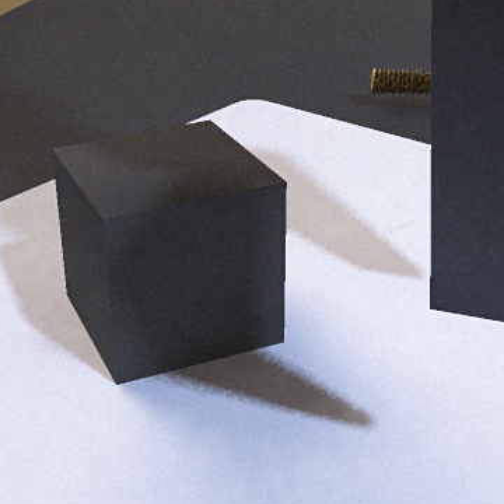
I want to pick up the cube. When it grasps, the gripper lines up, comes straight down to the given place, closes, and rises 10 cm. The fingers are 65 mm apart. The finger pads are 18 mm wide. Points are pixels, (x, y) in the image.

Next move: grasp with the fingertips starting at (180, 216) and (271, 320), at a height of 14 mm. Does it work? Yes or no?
Yes
